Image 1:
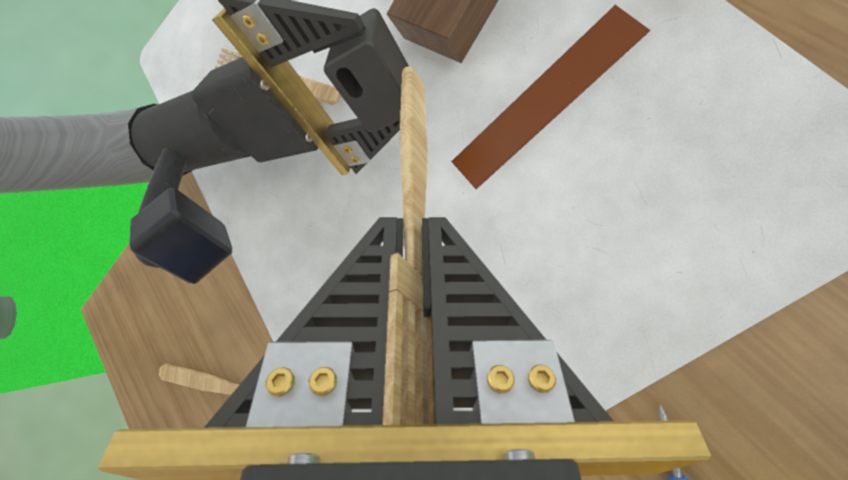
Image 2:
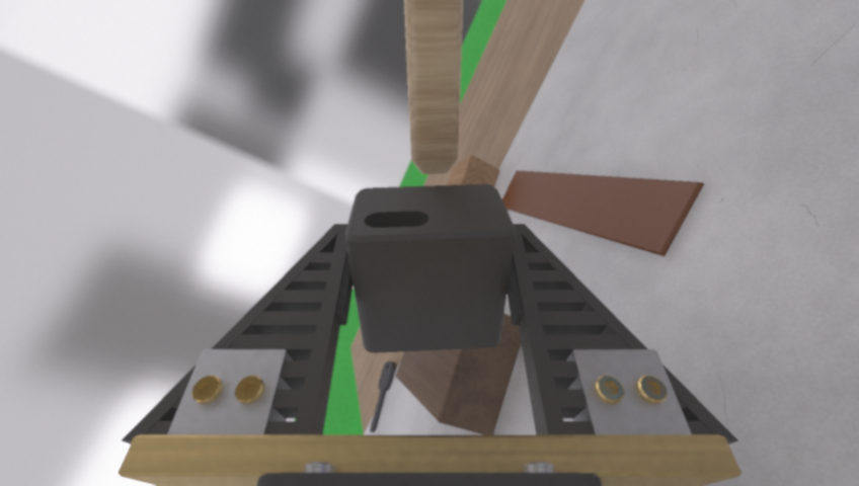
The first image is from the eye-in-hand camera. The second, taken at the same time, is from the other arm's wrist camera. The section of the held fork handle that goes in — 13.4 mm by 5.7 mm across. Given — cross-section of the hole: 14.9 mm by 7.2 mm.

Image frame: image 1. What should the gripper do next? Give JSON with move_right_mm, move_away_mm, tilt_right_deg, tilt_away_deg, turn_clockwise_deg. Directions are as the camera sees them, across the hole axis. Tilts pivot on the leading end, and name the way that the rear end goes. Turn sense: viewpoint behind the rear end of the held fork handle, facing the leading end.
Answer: {"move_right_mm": -27.2, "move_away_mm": 8.2, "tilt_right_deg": 0, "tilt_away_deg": 0, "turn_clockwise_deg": 3}
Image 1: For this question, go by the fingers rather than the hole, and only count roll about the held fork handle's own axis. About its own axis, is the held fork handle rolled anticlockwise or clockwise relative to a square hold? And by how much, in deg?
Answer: anticlockwise, 31°
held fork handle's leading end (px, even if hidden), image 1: (413, 76)
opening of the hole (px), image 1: (349, 83)
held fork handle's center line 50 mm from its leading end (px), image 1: (413, 146)
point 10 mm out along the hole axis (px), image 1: (347, 94)
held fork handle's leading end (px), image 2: (434, 171)
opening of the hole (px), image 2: (396, 219)
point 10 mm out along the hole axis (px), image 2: (393, 178)
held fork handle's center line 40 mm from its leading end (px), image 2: (433, 8)
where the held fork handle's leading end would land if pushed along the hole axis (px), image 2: (434, 172)
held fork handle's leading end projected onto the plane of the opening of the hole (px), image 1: (413, 76)
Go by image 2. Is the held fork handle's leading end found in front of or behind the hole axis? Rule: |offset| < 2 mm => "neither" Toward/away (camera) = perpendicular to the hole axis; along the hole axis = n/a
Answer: behind
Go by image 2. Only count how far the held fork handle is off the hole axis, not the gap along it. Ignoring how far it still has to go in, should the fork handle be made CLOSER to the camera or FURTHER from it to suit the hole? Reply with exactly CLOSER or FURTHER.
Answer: CLOSER
